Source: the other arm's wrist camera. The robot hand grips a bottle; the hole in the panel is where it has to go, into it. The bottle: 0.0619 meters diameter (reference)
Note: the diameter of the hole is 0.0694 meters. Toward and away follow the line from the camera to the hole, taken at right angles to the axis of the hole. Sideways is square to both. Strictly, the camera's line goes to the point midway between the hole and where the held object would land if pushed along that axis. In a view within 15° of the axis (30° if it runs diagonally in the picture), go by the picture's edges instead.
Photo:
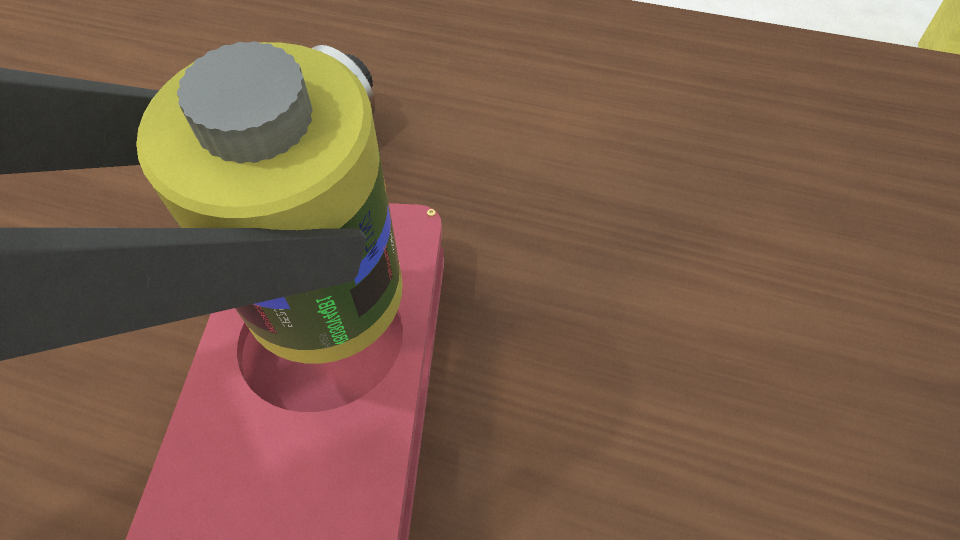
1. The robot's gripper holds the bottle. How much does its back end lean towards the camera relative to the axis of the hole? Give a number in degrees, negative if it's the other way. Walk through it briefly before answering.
If it were straight, the bottle would be seen about 38° from end-on
It's seen about 31° from end-on
Its back end leans 38 - 31 = 7° nearer to the camera, so its lower end points further from the camera
Answer: 7

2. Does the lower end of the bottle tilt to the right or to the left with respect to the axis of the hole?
Right
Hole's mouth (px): [320, 336]
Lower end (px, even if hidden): [324, 292]
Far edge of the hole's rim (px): [300, 276]
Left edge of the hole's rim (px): [238, 365]
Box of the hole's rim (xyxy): [237, 271, 402, 412]
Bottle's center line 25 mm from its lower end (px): [310, 259]
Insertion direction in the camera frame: [0.00, 0.61, 0.79]
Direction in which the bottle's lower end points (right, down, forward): [-0.01, 0.50, 0.87]
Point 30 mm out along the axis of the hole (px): [305, 295]
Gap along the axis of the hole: 27.6 mm
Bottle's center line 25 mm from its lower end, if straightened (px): [311, 252]
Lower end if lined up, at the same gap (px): [307, 299]
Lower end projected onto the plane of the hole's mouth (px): [336, 329]
